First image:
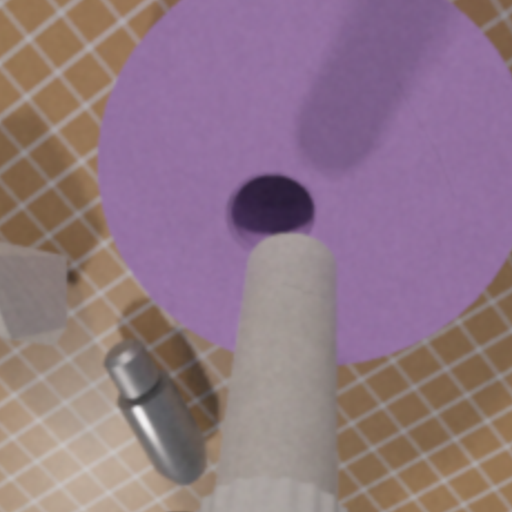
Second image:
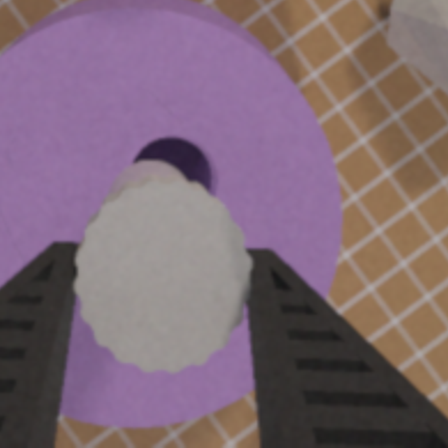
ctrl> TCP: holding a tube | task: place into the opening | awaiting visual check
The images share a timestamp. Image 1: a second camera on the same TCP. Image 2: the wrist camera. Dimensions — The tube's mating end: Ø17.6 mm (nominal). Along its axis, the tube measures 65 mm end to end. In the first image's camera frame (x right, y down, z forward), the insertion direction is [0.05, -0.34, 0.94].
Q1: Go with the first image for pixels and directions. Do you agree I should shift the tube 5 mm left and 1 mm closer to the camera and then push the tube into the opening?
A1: No. Swing the tube's back end 13 degrees closer to the camera, pivoting on its tip. Then make that move, and push it straight in.
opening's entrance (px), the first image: (273, 215)
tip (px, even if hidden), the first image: (292, 265)
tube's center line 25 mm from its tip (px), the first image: (285, 360)
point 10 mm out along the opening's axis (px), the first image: (271, 234)
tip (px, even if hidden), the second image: (150, 206)
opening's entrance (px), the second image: (170, 179)
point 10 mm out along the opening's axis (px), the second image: (171, 195)
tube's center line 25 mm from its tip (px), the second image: (153, 225)
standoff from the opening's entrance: 21 mm
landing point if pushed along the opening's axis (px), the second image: (150, 172)
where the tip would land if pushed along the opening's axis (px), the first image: (293, 223)

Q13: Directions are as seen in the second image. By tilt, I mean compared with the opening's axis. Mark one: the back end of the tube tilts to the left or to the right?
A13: right

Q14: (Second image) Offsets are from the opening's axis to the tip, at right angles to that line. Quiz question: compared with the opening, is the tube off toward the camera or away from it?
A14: Toward it

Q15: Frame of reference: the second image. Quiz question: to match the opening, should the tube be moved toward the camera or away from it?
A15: Away from it
